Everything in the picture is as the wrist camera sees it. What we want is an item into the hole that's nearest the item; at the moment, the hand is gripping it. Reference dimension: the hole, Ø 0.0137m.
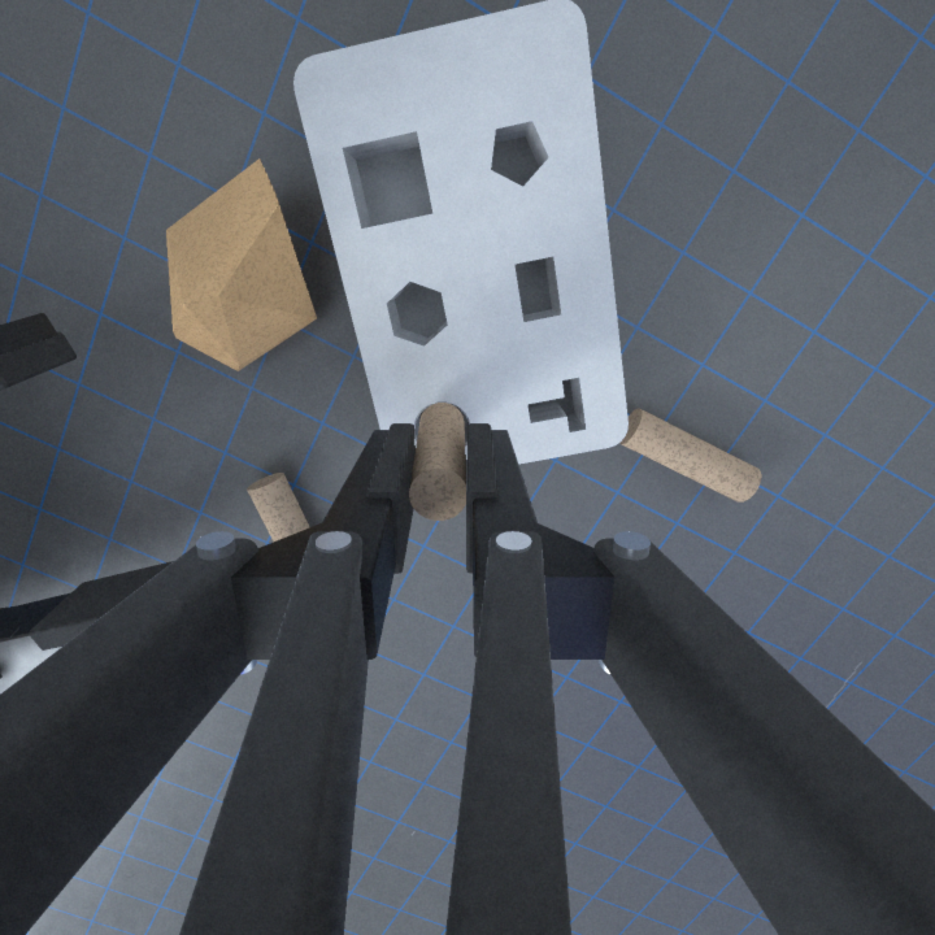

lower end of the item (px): (442, 423)
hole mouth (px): (442, 430)
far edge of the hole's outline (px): (438, 455)
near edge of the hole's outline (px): (446, 403)
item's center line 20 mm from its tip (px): (440, 455)
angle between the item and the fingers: 1°
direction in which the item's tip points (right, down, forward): [-0.02, -0.41, 0.91]
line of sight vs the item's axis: 20°
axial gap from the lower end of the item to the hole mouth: 2.4 mm
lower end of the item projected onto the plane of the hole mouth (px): (442, 421)
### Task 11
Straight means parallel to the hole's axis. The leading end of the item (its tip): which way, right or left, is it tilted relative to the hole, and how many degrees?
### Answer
Left, 2°
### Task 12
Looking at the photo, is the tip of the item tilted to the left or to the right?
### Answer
To the left.
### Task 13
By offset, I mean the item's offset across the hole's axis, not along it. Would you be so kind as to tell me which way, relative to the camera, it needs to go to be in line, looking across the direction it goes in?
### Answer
Away from the camera
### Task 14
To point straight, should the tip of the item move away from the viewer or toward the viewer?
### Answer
away
